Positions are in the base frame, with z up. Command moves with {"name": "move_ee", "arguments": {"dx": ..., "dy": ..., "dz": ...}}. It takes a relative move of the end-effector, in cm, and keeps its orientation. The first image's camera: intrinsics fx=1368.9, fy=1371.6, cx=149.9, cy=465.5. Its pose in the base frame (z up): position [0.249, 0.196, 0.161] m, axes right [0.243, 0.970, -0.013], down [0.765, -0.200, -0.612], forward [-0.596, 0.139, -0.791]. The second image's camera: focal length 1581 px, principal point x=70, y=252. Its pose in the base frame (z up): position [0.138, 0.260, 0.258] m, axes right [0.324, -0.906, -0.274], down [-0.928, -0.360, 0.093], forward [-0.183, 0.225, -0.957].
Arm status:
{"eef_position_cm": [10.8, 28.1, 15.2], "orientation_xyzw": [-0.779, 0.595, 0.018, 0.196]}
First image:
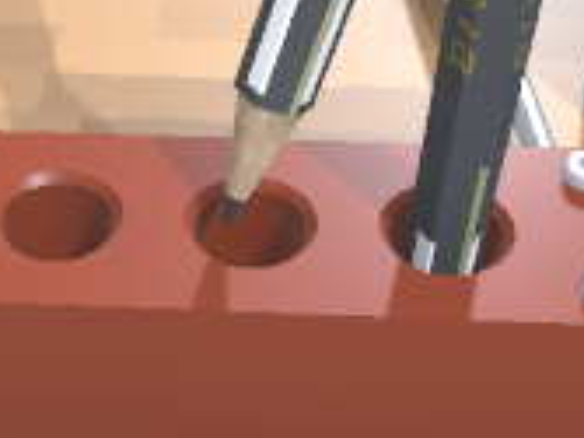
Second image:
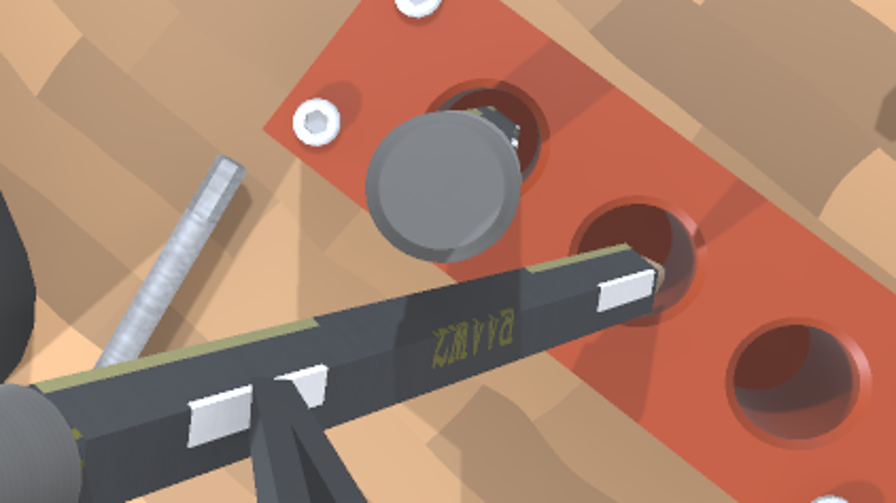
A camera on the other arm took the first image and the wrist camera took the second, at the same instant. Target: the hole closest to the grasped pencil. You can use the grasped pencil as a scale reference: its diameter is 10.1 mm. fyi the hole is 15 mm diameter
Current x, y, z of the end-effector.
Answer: [10.8, 28.1, 15.2]
